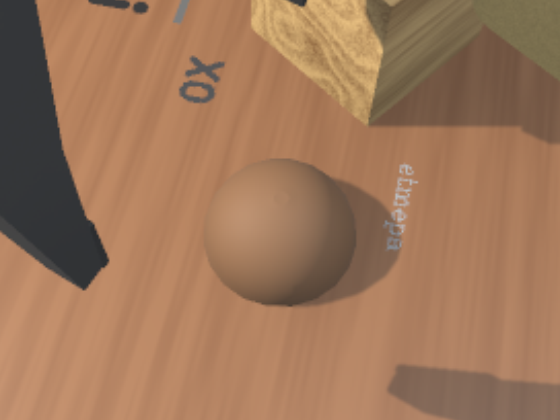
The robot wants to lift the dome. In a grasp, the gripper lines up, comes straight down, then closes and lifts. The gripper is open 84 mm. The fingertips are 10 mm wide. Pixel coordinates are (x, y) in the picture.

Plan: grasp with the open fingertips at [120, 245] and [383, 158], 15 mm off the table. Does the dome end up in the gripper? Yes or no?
No
